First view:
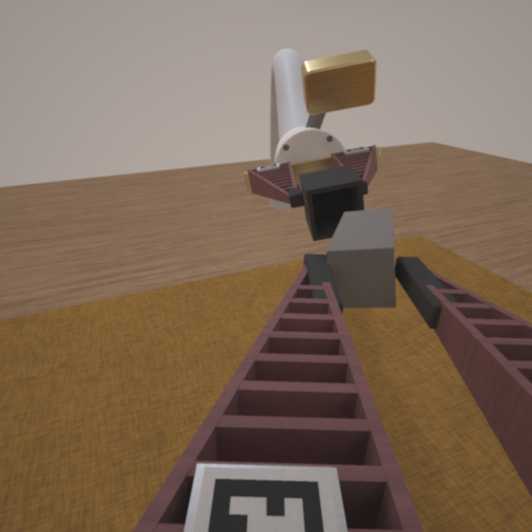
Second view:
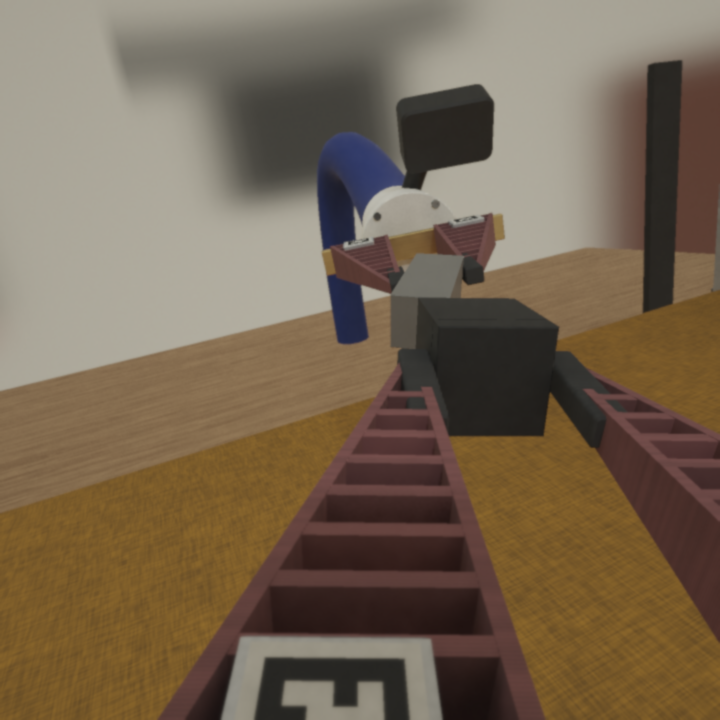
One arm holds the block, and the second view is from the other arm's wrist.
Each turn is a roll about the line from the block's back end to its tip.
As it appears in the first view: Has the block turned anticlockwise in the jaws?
yes

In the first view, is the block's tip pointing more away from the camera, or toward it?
away

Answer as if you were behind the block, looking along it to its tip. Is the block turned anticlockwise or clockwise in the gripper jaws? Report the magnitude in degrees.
anticlockwise, 10.9°
